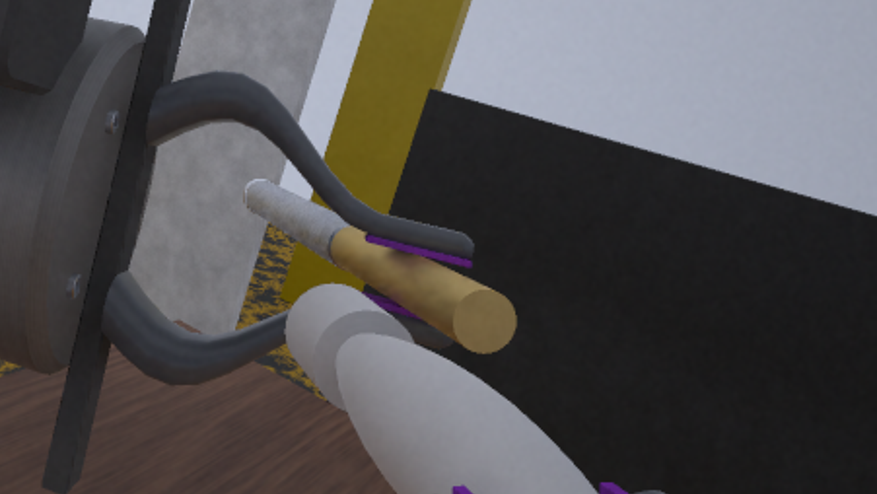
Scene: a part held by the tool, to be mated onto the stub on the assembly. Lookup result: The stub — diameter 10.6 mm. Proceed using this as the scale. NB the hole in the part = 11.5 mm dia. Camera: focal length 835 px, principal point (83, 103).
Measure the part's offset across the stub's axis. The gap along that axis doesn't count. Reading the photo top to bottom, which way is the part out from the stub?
Toward the bottom
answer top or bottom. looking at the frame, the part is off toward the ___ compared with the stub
bottom
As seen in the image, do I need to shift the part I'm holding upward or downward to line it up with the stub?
upward
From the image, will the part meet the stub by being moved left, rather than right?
No
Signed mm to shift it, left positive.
-25.5 mm
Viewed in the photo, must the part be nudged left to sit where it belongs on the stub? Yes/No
No
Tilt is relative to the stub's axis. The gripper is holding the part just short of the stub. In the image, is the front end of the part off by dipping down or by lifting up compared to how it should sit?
up
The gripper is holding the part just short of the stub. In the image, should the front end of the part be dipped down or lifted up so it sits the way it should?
down
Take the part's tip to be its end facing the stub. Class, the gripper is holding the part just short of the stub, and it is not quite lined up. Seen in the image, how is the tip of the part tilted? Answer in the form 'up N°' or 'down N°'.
up 2°
